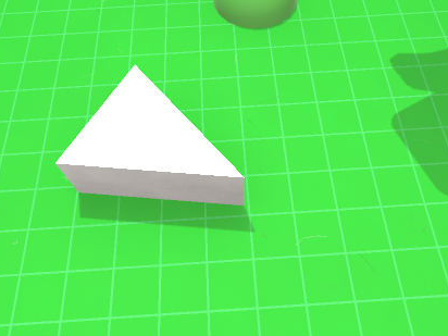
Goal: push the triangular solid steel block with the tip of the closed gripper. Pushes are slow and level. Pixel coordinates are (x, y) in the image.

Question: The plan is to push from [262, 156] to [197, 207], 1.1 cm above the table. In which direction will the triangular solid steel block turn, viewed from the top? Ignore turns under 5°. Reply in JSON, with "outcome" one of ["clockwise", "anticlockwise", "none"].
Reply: {"outcome": "clockwise"}
